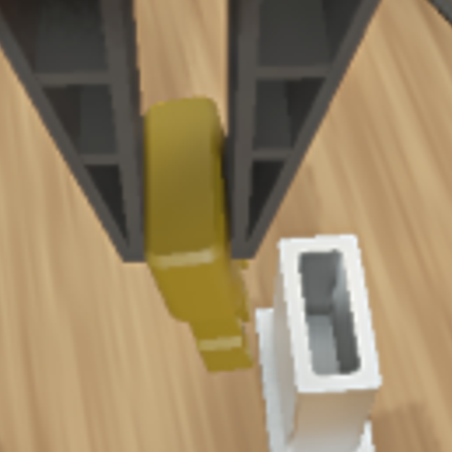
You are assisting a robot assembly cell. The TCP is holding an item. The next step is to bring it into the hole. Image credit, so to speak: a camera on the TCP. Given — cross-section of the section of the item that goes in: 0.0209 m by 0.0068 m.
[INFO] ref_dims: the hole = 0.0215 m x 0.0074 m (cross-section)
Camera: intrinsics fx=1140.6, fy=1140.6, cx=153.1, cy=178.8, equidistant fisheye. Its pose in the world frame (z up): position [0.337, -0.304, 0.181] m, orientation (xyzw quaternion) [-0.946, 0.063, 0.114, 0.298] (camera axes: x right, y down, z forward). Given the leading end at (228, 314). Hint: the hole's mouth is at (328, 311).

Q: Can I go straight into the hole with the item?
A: No. Swing the item's tail end 10 deg right, pivoting on its leading end. Turn it 3 deg counterclockwise, as seen from its tail end. Shift the item 15 mm right and 3 mm to the far side. Then push it straight in.

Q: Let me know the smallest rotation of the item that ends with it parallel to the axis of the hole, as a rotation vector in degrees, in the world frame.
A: [0, 10, 0]

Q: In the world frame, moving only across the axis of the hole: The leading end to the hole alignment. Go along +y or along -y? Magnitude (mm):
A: 0 mm

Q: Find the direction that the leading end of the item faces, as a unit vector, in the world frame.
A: [-0.04, 0.00, -1.00]

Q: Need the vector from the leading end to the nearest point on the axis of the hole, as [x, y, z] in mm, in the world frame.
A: [14.8, -0.3, -3.2]
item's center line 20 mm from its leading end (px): (205, 245)
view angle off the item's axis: 29 deg
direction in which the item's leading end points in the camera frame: [0.21, 0.56, 0.80]
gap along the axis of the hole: 1 mm
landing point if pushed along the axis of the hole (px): (228, 316)
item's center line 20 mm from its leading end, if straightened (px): (230, 243)
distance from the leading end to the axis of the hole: 15 mm
